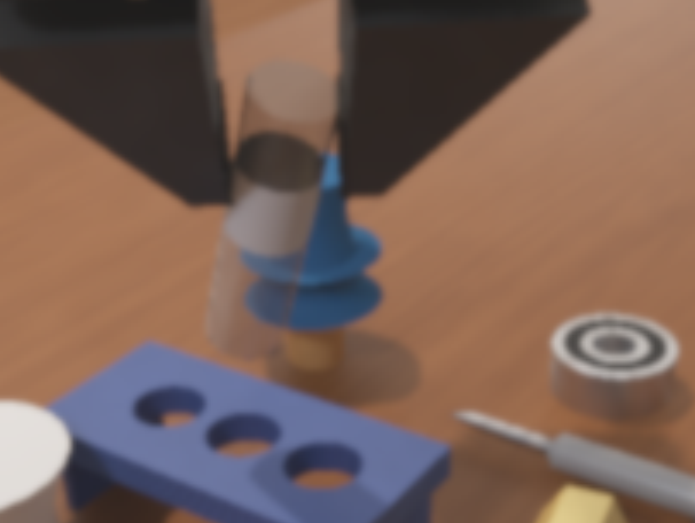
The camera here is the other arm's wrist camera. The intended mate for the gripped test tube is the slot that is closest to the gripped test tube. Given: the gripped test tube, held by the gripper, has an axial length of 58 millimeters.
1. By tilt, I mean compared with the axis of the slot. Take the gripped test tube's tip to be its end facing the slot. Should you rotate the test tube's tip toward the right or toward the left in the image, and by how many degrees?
Toward the right, 11°
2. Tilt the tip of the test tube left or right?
Right
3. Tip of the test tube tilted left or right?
Left
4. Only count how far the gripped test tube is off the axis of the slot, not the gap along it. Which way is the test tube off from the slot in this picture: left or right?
right
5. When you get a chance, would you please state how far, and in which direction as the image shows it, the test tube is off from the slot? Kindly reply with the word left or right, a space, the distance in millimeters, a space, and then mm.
right 2.0 mm
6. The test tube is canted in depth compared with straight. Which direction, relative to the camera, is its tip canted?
Away from the camera
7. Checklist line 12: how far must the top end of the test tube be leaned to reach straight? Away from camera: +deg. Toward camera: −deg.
19°
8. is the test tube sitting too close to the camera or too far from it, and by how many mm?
too close to the camera, 2.7 mm
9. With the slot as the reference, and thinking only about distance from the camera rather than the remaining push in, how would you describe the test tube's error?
Closer to the camera than the target
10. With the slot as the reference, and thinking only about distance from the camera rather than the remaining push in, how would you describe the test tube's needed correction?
Further from the camera
